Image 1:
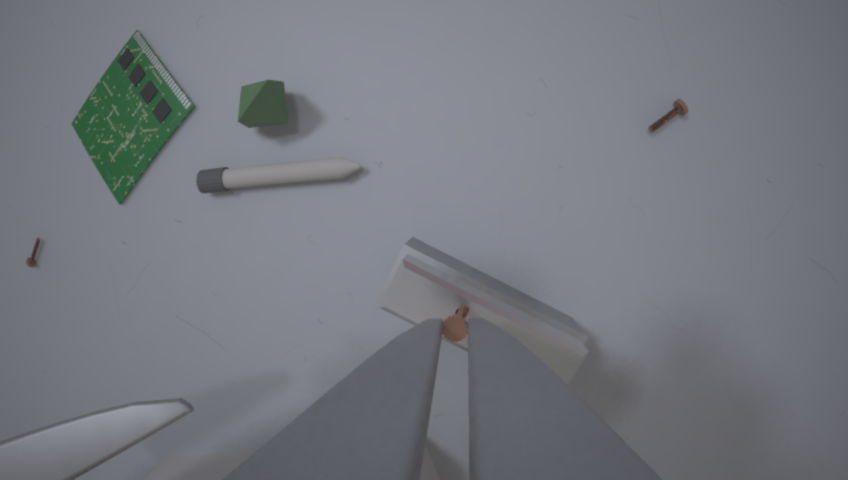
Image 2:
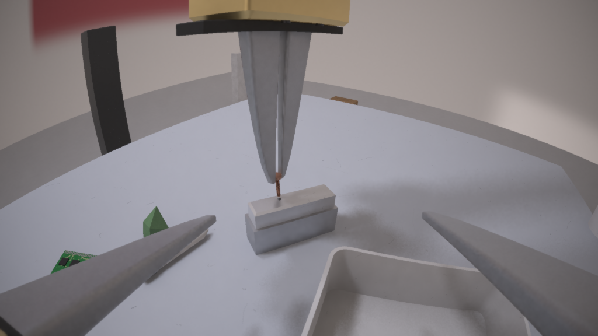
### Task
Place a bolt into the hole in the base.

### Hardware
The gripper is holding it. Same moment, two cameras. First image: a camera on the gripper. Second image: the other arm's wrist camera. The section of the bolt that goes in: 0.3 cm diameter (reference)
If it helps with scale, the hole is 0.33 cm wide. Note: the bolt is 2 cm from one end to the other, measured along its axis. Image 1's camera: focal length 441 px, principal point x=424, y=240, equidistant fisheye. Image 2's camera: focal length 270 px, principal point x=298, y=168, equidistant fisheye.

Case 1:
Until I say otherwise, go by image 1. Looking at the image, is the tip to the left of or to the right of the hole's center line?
right

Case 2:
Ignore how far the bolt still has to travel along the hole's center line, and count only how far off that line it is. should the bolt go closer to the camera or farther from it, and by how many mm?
farther from the camera, 2 mm

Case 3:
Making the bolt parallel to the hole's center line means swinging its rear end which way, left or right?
right

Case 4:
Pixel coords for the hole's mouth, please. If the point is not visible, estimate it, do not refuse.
x=460, y=313

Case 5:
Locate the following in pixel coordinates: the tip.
x=464, y=309

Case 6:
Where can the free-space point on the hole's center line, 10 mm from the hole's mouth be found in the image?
x=460, y=322

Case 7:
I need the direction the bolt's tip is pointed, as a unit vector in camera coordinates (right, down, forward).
[0.22, -0.12, 0.97]

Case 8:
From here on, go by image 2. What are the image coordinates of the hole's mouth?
x=279, y=199

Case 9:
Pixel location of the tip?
x=278, y=195

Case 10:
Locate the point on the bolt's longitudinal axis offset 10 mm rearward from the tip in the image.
x=277, y=185

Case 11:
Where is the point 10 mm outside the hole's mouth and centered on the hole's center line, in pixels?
x=279, y=188

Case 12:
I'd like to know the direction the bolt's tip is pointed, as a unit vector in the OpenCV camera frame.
[0.03, 0.81, 0.59]

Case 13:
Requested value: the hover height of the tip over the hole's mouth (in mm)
2

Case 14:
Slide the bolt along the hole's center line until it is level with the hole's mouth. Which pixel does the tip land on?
x=278, y=197

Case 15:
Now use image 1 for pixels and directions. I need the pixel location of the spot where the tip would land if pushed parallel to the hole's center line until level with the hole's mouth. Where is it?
x=464, y=307

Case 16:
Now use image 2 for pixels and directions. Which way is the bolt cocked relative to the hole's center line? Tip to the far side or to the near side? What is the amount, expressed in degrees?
7° to the far side

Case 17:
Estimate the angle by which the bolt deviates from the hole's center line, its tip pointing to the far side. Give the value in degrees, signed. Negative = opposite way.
7

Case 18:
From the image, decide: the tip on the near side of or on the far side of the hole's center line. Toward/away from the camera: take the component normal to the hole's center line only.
far side

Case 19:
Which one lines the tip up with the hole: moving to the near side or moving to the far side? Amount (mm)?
2 mm to the near side
